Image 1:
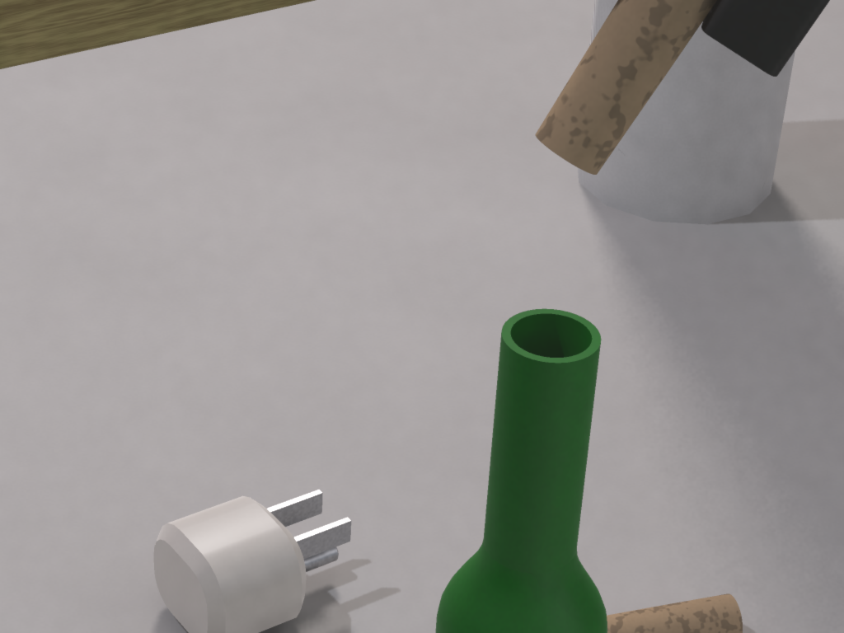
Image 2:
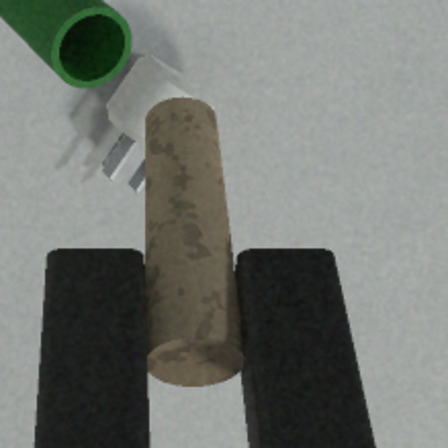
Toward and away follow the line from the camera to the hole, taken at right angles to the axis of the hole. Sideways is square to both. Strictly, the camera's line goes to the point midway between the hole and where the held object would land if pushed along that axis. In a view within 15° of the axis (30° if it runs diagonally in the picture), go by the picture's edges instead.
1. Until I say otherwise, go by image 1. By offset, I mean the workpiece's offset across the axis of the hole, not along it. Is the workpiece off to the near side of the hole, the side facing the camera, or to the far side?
near

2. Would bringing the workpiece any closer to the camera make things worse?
Yes

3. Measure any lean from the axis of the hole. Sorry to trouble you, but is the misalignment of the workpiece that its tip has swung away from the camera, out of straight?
No

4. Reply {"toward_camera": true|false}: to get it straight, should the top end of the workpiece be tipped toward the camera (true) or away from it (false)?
{"toward_camera": true}

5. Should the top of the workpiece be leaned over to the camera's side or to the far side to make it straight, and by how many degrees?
To the camera's side, 18.0 degrees.

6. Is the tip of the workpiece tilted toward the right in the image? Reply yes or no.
no

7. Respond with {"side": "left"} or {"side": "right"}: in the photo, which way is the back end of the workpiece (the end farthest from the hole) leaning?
{"side": "right"}

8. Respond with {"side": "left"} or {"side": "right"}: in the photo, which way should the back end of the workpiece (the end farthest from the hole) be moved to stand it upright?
{"side": "left"}
